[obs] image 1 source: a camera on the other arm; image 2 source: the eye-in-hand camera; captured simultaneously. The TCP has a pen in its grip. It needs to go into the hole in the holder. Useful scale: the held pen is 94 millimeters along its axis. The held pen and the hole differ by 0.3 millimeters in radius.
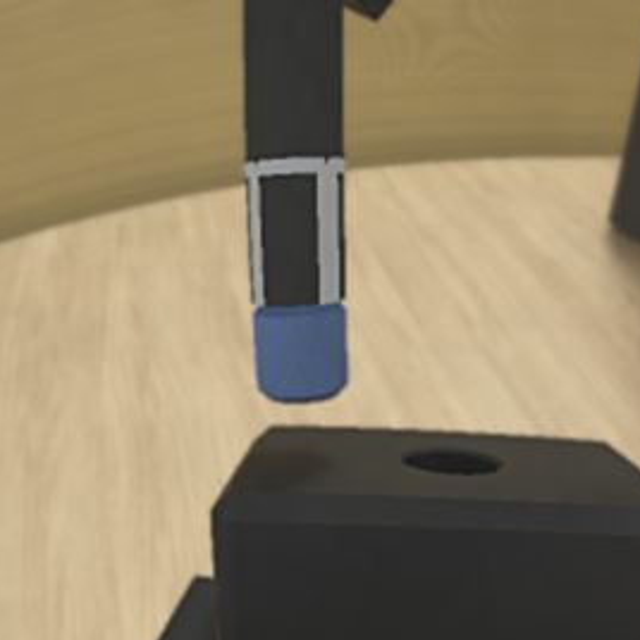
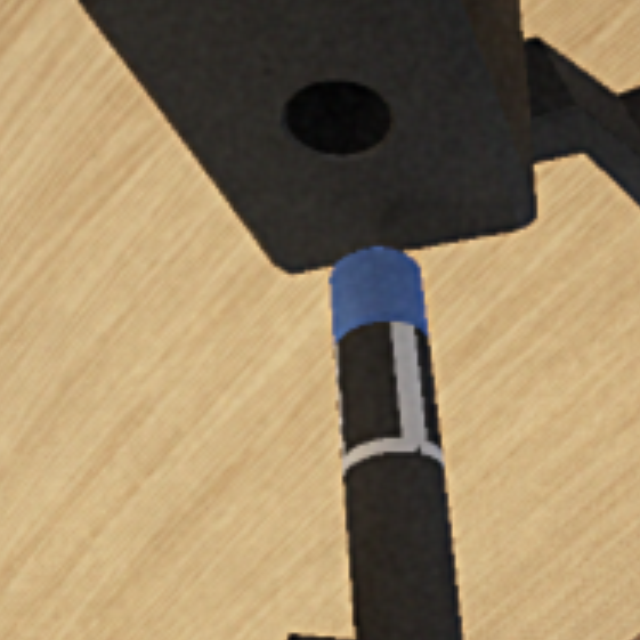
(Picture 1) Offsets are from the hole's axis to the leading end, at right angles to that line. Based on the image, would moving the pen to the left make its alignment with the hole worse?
Yes
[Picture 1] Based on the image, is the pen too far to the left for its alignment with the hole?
Yes
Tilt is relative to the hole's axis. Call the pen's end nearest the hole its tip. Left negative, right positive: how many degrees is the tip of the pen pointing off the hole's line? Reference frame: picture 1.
3°
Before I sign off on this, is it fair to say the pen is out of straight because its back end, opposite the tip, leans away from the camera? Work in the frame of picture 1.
No
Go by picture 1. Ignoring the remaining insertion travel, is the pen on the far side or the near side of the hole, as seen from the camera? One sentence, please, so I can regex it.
It is on the far side.
